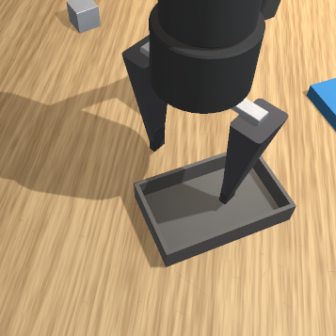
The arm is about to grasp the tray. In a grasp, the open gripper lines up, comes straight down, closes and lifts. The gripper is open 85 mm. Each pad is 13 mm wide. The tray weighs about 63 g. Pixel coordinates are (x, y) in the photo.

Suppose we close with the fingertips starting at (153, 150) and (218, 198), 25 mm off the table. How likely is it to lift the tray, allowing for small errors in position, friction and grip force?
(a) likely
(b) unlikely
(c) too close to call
c
